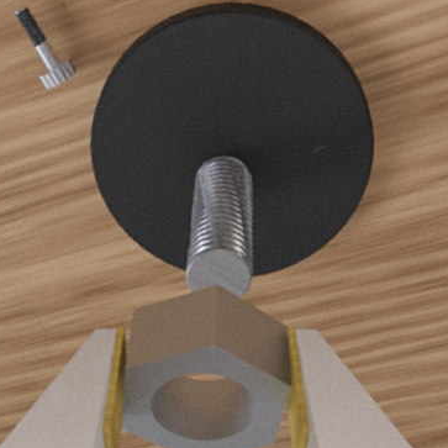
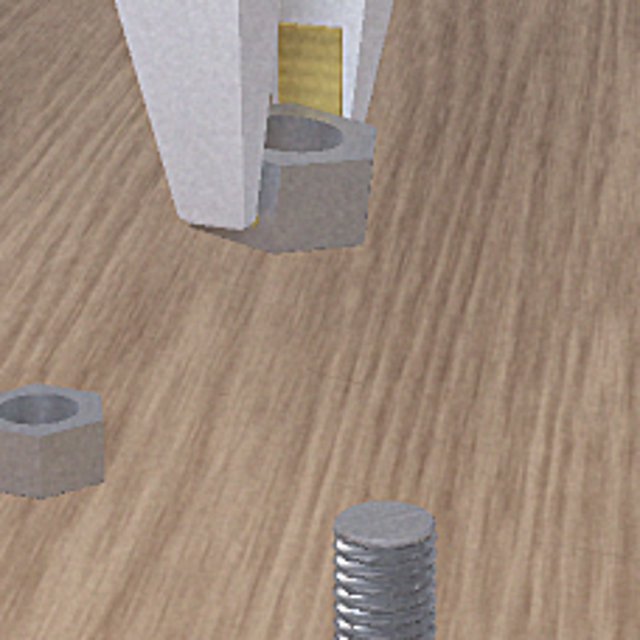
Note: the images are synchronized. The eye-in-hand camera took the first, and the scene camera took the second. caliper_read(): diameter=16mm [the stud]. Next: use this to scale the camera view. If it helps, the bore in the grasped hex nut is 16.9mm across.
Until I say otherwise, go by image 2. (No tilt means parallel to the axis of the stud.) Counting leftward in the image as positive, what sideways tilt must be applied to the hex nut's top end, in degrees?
5°
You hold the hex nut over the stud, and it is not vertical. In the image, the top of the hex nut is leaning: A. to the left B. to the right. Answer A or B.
B
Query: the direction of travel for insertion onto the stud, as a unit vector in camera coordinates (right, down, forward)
[0.00, 0.96, 0.28]
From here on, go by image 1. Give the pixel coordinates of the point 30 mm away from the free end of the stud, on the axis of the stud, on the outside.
[214, 363]
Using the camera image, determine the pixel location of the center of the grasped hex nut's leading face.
[206, 347]
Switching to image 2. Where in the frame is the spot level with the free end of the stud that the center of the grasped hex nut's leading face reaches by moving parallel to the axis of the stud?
[282, 503]
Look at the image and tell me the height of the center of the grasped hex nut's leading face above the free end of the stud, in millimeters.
45.2 mm
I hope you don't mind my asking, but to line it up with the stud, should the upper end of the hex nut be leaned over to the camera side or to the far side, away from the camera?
Far side
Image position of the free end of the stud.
[384, 519]
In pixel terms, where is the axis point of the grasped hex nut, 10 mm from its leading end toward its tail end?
[285, 156]
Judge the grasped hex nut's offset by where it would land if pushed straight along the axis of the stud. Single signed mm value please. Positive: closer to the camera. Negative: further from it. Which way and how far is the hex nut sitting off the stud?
-6.5
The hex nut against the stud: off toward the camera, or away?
away
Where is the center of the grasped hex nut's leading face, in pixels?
[279, 219]
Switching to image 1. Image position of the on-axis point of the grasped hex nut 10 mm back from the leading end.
[204, 391]
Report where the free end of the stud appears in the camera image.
[219, 278]
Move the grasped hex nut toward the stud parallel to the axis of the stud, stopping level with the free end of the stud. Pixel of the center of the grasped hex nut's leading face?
[215, 214]
